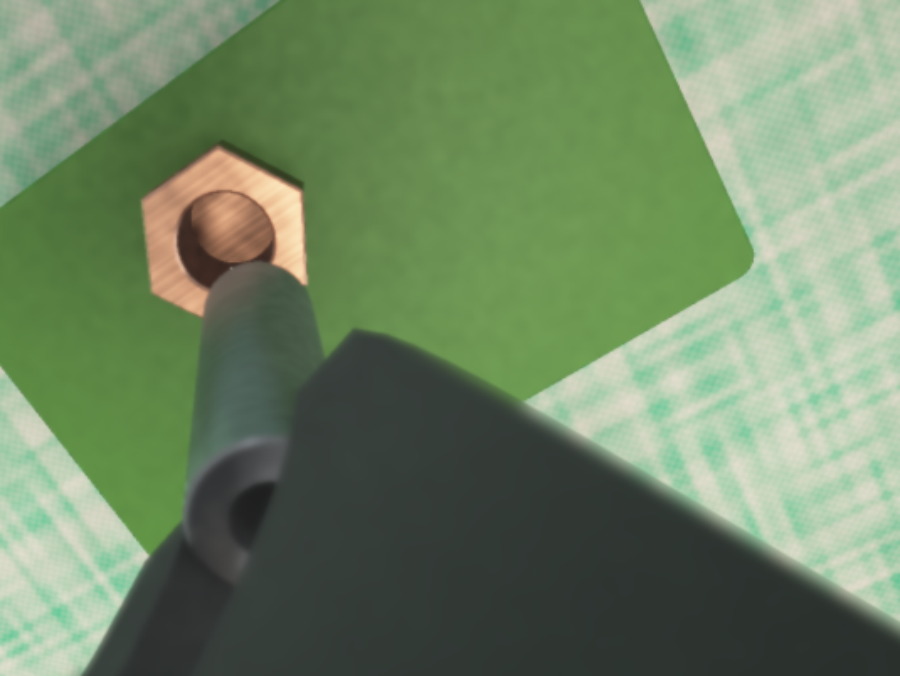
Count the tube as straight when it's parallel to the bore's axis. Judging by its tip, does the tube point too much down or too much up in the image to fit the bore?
up
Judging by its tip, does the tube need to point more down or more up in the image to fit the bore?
down
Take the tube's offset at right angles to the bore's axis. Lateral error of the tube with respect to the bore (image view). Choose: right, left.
Right
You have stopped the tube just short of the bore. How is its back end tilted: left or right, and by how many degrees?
Right, 3.3°
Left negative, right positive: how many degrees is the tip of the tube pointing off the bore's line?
-3.3°
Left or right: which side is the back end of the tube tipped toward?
Right
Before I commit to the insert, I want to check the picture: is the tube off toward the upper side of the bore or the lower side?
It's off toward the lower side in the picture.
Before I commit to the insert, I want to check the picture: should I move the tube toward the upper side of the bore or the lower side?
Move it toward the upper side in the picture.
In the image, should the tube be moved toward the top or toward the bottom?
Top
